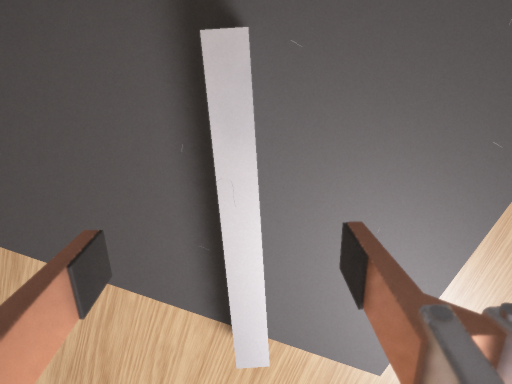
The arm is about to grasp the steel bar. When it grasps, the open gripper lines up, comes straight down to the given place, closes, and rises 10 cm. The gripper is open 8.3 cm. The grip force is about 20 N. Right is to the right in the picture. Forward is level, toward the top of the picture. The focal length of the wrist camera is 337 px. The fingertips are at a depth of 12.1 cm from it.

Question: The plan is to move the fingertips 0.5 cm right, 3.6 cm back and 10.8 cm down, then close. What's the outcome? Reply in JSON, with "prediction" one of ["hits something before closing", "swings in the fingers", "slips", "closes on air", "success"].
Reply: {"prediction": "success"}
